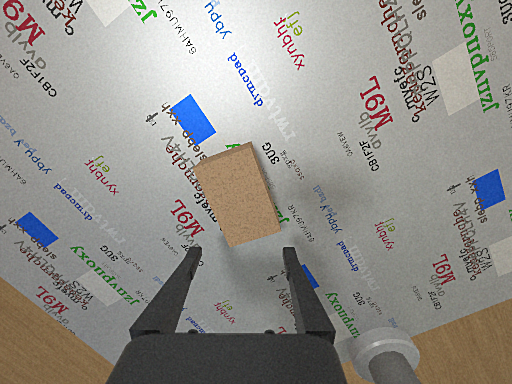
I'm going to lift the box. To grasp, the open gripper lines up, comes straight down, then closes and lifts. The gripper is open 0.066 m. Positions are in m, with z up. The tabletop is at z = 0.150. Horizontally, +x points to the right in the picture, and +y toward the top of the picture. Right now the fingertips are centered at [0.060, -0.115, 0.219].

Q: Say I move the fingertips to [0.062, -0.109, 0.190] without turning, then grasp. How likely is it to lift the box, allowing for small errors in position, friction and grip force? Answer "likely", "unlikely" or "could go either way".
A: unlikely

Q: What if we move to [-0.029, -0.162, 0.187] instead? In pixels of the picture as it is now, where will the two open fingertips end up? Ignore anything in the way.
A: [126, 270] and [190, 271]

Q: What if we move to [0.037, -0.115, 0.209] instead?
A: [178, 243] and [254, 244]

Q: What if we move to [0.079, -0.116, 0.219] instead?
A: [224, 251] and [304, 252]

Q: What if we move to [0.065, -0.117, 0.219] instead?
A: [208, 253] and [288, 253]

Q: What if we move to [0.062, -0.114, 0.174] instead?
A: [213, 223] and [279, 224]

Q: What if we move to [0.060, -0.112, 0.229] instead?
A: [198, 255] and [284, 255]

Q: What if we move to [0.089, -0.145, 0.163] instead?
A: [241, 243] and [301, 243]

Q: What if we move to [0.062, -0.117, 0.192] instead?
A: [210, 235] and [280, 235]
